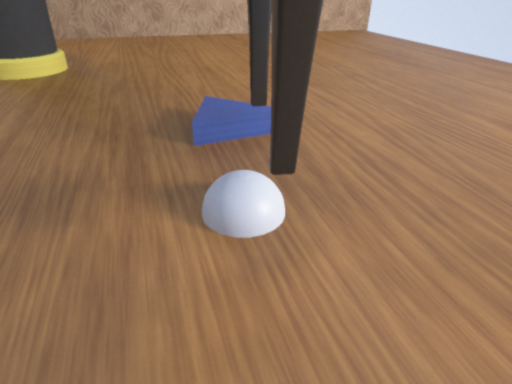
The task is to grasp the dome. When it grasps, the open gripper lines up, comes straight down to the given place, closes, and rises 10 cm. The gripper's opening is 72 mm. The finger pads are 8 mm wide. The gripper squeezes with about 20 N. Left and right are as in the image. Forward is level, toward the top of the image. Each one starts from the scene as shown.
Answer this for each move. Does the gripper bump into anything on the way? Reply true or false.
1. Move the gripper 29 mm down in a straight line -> false
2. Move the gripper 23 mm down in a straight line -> false
